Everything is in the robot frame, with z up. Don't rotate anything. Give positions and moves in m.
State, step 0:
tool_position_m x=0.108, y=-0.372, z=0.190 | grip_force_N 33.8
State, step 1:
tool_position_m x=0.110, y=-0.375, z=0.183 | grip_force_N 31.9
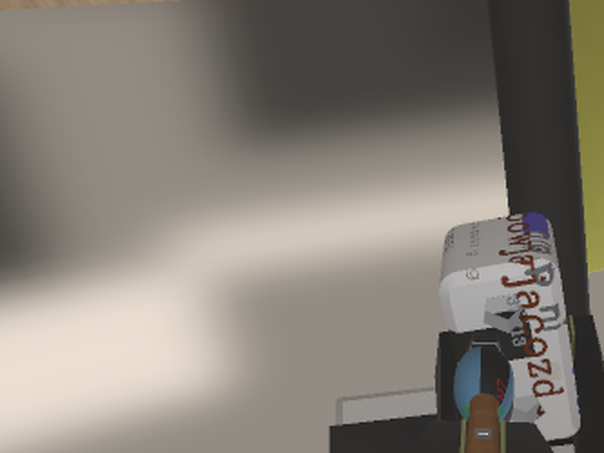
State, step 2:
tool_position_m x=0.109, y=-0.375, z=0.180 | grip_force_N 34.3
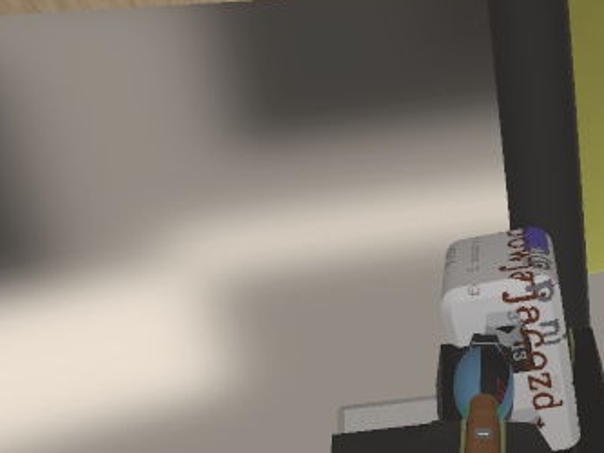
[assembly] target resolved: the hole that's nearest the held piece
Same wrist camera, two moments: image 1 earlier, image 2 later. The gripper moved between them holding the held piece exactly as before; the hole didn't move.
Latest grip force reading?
34.3 N

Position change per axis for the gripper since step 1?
x=-0.001, y=0.000, z=-0.003
